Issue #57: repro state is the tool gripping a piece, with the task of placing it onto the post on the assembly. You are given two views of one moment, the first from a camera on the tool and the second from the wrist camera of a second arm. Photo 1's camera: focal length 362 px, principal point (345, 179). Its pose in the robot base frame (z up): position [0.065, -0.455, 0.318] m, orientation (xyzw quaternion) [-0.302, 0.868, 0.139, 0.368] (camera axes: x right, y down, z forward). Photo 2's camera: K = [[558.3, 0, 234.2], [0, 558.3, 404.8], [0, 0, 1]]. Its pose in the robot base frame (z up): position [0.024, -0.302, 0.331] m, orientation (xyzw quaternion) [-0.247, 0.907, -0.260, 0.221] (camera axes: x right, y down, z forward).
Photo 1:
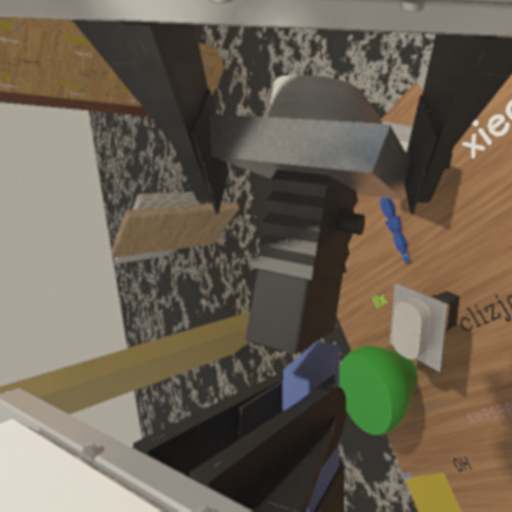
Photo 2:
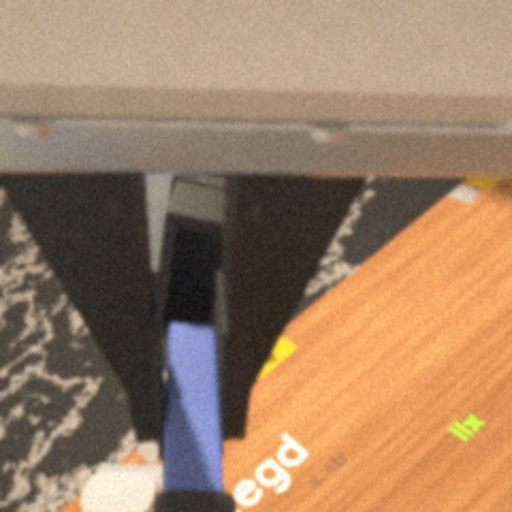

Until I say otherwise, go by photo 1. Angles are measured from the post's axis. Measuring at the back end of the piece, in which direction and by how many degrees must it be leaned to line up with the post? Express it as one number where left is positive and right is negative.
+9°

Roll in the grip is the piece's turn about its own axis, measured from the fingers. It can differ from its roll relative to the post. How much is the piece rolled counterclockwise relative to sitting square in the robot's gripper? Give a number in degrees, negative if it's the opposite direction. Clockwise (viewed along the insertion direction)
-22

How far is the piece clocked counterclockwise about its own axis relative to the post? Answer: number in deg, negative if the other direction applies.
4

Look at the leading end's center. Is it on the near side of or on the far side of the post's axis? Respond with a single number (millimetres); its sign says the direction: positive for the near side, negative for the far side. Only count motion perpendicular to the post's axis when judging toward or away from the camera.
12

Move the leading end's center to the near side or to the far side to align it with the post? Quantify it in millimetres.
far side, 12 mm

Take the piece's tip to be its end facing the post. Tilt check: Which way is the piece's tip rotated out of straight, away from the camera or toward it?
The tip is rotated 5° toward the camera.

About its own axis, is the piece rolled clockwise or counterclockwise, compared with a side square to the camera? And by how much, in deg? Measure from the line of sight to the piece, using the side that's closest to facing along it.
clockwise, 23°

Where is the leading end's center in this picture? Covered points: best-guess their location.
(294, 335)

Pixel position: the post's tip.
(313, 357)

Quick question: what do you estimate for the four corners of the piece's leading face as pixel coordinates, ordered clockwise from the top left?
(243, 340), (292, 319), (335, 331), (296, 355)

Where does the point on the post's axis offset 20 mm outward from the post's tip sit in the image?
(314, 296)

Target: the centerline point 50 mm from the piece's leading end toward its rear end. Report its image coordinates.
(321, 173)

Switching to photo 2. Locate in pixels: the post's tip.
(187, 365)

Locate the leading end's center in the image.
(192, 285)

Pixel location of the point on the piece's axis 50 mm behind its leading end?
(205, 204)

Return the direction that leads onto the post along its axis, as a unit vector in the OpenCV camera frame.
[0.06, 0.75, -0.65]

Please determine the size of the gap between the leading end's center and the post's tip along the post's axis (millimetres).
12 mm

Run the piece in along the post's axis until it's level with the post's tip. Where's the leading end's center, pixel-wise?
(193, 320)

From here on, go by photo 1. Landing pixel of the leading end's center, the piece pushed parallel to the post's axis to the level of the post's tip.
(293, 375)

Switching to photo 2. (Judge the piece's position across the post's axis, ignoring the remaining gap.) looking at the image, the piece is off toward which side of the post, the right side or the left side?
the right side

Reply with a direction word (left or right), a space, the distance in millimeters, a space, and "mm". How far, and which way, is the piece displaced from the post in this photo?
right 1 mm
